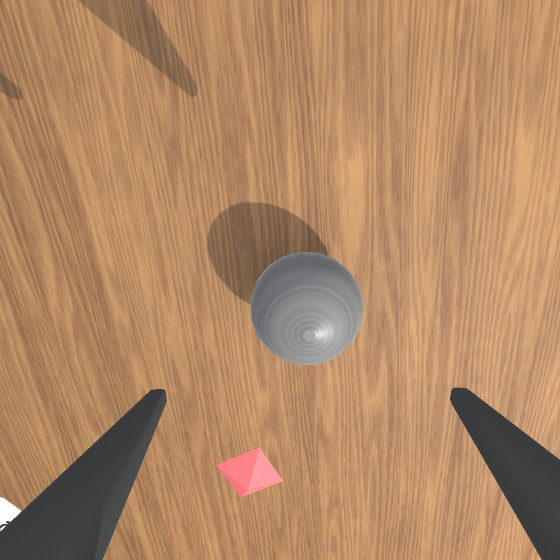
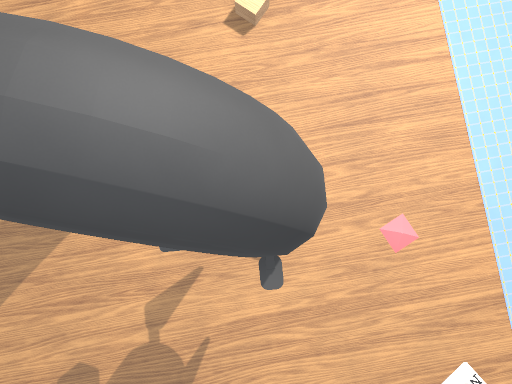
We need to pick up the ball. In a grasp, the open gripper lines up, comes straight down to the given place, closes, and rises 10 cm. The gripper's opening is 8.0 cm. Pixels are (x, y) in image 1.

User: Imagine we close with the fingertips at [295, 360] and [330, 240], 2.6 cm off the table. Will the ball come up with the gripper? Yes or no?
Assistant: Yes
